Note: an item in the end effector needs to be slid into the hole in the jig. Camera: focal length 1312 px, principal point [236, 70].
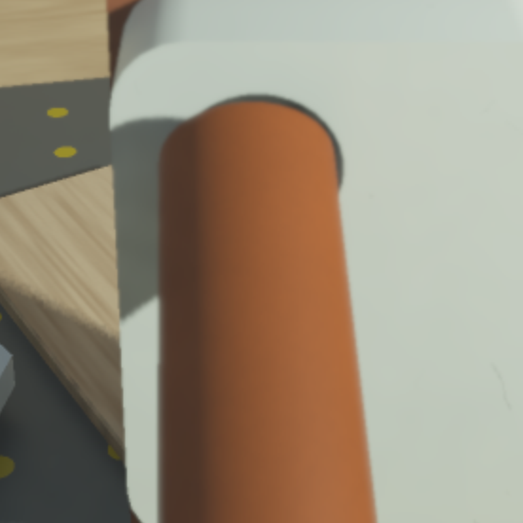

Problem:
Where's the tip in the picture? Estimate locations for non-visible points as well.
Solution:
[246, 161]

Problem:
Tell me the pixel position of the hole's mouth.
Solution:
[257, 171]

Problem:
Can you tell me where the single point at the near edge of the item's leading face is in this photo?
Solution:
[245, 102]

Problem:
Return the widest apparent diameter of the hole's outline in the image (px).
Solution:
174 px

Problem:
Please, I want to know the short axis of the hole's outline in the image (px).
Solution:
150 px

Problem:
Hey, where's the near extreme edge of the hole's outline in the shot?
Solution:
[255, 93]

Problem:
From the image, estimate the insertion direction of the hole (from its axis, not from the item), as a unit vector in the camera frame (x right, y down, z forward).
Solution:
[0.00, -0.44, 0.90]

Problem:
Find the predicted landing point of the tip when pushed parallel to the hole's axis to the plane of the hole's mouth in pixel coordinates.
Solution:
[246, 146]

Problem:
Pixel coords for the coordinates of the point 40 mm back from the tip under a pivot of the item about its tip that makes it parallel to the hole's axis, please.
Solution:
[249, 389]

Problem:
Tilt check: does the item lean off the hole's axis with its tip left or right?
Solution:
left

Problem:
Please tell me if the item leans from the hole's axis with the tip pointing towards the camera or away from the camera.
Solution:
towards

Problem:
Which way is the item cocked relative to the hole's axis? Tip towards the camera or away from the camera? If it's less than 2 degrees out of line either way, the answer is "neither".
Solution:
towards

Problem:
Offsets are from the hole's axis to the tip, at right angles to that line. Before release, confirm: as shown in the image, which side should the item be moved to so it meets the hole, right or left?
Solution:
Right

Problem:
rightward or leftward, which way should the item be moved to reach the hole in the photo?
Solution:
rightward

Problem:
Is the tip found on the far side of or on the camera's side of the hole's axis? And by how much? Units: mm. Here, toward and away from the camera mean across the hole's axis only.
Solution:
camera's side, 3.4 mm

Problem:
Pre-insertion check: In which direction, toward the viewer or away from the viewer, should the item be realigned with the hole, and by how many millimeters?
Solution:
Away from the viewer, 3.4 mm
